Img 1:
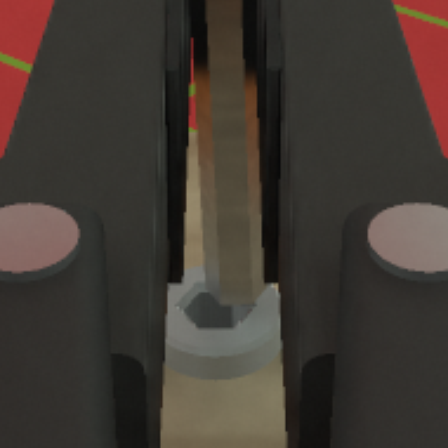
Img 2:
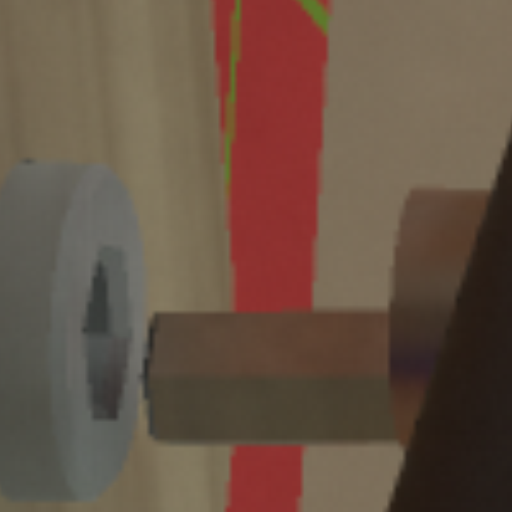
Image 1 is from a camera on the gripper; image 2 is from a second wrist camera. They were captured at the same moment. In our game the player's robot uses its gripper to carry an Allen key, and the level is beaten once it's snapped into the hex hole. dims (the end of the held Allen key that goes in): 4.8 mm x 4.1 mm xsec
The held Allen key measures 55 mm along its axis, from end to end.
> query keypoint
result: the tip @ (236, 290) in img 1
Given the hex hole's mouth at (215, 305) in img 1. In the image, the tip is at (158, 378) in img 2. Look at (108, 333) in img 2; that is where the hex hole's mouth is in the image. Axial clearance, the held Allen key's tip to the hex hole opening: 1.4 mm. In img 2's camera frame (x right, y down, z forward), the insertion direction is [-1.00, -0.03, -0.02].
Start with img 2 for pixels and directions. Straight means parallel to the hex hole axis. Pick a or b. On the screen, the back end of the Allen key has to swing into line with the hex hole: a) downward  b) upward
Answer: a

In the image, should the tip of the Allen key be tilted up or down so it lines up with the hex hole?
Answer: up

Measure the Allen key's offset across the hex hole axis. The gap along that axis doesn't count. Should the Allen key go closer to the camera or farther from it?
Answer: Closer
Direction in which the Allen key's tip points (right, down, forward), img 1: [0.04, 0.89, 0.45]
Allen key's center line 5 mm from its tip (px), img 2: (317, 378)
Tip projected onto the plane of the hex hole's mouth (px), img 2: (113, 377)
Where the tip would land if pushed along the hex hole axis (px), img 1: (236, 304)

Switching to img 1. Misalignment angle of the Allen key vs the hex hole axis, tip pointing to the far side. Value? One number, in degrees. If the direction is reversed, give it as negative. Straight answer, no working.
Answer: 0

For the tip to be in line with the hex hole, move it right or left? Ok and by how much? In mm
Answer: Left, 1.6 mm

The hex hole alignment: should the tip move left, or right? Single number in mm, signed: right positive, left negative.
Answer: -1.6
